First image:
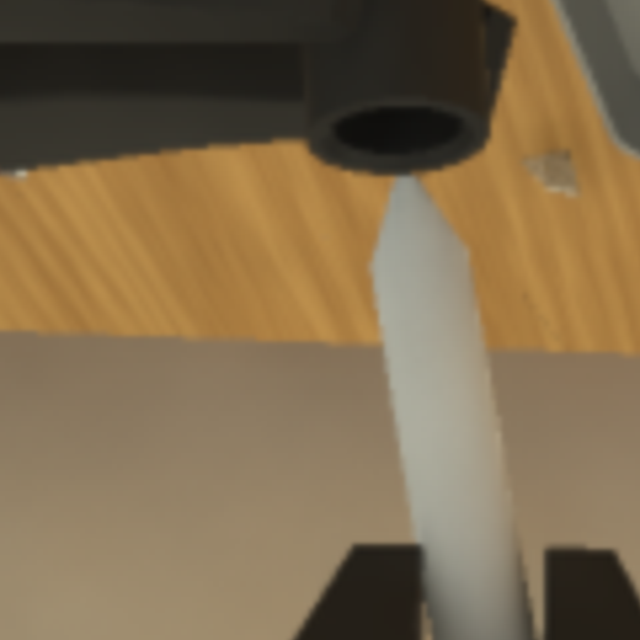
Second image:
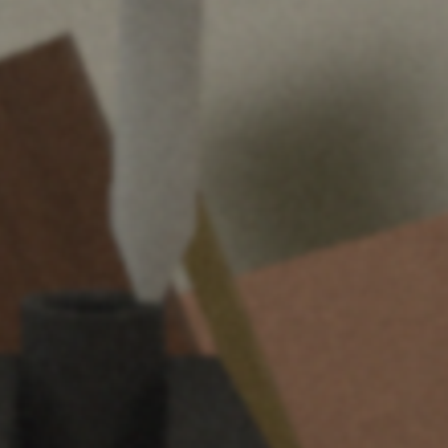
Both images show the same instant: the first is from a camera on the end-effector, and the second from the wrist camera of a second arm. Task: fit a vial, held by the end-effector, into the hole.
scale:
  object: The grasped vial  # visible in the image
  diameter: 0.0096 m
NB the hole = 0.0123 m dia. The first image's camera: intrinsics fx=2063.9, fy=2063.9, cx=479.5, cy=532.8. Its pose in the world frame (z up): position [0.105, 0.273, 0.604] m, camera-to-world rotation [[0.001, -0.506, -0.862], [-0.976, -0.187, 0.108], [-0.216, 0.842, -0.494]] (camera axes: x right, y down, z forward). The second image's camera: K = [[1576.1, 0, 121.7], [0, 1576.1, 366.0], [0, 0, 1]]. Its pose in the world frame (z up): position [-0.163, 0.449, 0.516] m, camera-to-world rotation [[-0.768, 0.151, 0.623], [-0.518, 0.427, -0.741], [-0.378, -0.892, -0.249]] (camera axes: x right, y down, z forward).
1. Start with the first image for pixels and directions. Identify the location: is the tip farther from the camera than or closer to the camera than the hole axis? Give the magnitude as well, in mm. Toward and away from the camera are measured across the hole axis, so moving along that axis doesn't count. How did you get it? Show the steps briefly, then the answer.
The first image: tip at (405, 180), hole at (398, 138)
The second image: tip at (150, 301), hole at (93, 301)
Let g be the gap along the axis, d the offset away from the first image's camera, and s the offset to the right in the first image
s ≈ 0.6 mm
In the first image it looks 4.0 mm out along the axis: 0.91 g + 0.41 d = 4.0
In the second image it looks 6.6 mm across the axis (right is positive): 0.79 d + 0.61 s = 6.6
Solving: g = 0.8 mm, d = 7.9 mm
So: farther, 7.9 mm
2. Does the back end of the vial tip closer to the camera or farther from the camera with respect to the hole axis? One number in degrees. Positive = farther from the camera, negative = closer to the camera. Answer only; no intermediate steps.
-3
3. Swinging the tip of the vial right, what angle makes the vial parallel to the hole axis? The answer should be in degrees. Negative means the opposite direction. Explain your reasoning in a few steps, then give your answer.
Tip at (405, 180)
30 mm back along its center line: (454, 467)
If it were straight, that would be at (420, 475)
The difference has a component of 34.5 px right
At about 10.57 px/mm, that's 34.5 / 10.57 = 3.3 mm
Its back end leans asin(3.3 / 30) = 6° that way, so its tip points left
So: 6
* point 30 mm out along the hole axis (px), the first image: (412, 444)
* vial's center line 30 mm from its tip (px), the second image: (160, 38)
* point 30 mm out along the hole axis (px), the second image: (96, 43)
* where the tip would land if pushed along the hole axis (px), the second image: (150, 309)
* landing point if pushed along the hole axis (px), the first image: (405, 171)
